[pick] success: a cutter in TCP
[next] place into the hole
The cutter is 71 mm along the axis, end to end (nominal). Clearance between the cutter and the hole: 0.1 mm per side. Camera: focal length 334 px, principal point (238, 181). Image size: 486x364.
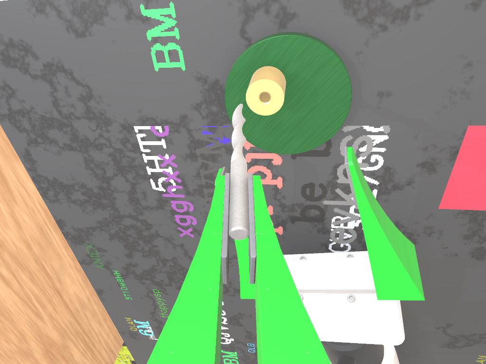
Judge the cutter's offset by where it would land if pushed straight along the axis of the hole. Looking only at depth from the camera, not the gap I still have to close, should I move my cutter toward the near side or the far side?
Toward the far side.
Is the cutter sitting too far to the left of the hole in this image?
Yes
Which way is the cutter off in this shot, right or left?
It's off to the left.
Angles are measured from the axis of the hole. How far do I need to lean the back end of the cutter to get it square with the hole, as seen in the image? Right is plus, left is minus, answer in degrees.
-9.5°
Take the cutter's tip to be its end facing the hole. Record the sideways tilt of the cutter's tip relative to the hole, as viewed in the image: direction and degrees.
Left, 9.5°
